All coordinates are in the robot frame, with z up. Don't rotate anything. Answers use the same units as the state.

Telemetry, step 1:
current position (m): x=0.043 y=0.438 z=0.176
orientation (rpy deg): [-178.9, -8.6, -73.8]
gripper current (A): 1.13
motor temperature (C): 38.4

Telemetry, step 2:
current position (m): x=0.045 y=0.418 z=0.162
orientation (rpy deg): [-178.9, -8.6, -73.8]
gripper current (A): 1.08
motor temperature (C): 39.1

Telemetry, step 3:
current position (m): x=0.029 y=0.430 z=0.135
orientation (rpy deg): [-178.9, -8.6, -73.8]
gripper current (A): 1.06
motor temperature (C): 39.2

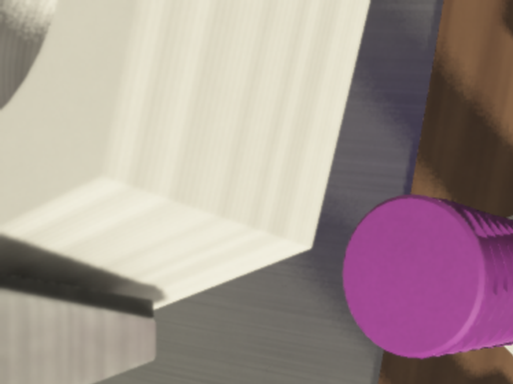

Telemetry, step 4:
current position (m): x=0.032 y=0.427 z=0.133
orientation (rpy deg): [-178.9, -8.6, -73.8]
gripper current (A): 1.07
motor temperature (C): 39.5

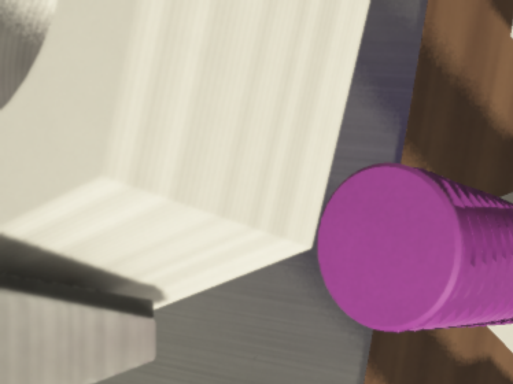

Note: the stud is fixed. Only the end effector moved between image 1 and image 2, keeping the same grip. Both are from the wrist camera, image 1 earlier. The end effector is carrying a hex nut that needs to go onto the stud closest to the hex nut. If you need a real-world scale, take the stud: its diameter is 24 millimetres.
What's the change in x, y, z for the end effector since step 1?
x=-0.011 y=-0.011 z=-0.043
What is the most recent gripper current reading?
1.07 A
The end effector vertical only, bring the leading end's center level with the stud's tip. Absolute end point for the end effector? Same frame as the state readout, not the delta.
x=0.032 y=0.427 z=0.104
